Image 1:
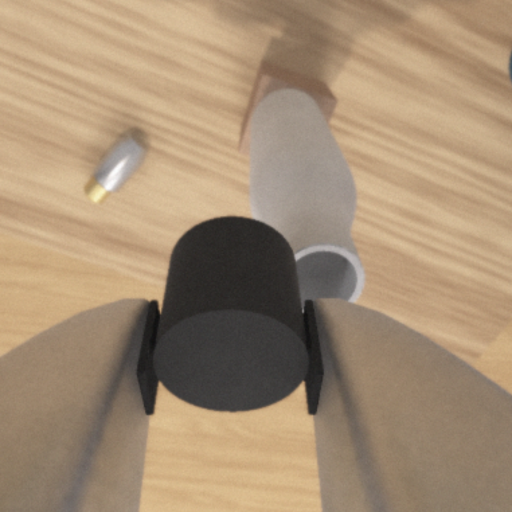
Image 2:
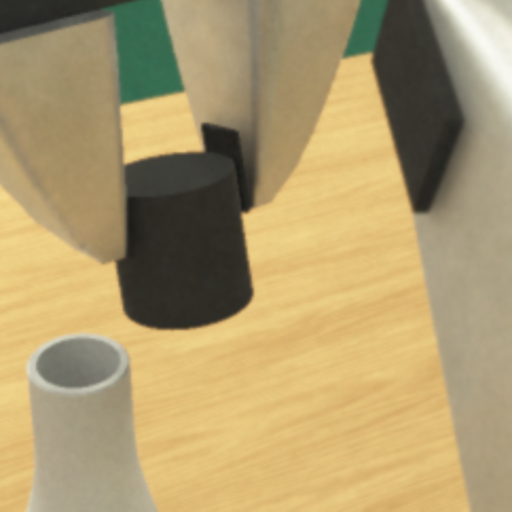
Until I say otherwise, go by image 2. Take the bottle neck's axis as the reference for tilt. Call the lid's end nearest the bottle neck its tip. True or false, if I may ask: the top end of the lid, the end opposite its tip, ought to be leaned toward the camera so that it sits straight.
True
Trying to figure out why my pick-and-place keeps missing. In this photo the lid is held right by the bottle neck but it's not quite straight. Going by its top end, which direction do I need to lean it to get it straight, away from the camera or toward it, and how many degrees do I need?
Toward the camera, 7°
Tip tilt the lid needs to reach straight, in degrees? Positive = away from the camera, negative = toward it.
+7°
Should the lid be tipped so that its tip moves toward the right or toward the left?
Its tip should move toward the left.
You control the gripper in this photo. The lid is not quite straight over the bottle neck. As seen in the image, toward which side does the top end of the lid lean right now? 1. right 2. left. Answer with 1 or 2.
2
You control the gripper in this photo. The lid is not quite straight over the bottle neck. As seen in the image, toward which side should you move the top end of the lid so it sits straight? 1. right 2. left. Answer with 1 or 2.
1
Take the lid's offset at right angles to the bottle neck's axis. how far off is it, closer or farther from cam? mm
farther, 1.4 mm
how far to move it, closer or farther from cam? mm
closer, 1.4 mm
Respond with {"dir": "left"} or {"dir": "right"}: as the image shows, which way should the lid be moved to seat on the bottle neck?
{"dir": "left"}
